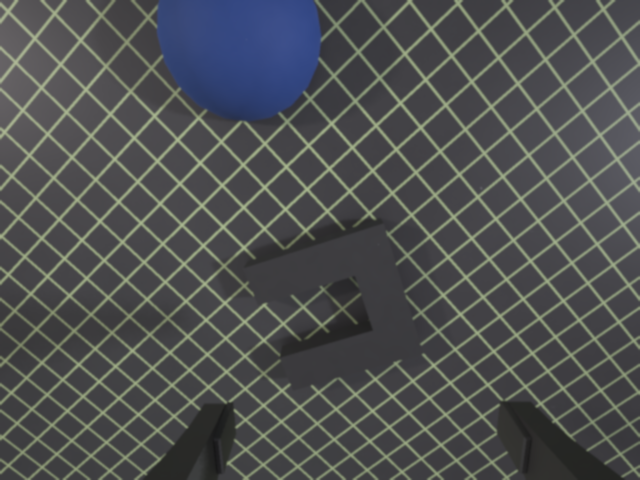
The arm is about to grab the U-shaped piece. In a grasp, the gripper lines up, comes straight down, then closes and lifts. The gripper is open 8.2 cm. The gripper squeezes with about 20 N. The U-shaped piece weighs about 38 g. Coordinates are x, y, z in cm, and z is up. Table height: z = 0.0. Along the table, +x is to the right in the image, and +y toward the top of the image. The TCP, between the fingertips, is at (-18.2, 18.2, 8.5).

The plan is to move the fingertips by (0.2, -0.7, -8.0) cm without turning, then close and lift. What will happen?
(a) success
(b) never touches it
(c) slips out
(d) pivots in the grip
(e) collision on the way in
a
